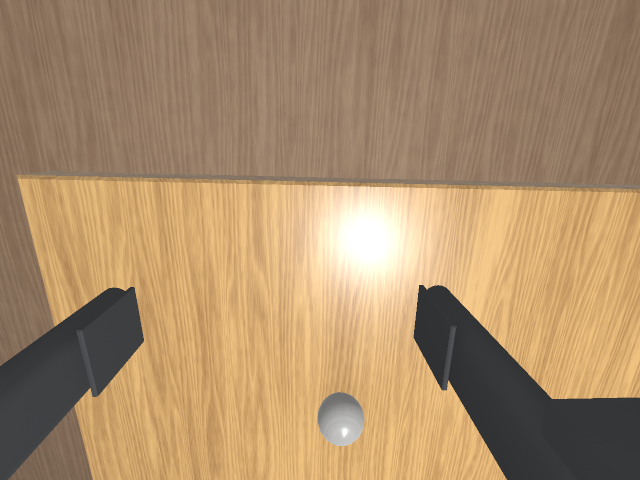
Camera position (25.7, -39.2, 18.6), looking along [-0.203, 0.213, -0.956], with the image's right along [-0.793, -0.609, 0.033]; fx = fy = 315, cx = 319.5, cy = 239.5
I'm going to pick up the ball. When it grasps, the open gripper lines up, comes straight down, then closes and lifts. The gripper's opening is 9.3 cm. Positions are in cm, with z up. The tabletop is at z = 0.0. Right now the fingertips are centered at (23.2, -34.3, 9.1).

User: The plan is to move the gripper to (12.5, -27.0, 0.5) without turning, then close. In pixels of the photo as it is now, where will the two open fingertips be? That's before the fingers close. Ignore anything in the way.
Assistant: (289, 402) and (418, 400)

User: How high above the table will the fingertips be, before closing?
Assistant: 0.5 cm

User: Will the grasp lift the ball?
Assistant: Yes.

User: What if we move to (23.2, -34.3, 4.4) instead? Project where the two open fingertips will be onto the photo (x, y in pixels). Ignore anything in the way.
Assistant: (191, 262) and (384, 261)

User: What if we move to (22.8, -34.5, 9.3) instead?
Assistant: (151, 317) and (430, 314)

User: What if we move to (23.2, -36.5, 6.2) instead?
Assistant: (203, 238) and (428, 238)

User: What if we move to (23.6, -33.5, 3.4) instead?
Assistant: (182, 262) and (363, 261)

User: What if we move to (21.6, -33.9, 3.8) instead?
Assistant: (218, 281) and (400, 280)

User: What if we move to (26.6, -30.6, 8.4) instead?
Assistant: (13, 329) and (275, 326)

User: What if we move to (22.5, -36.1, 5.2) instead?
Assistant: (218, 247) and (425, 247)
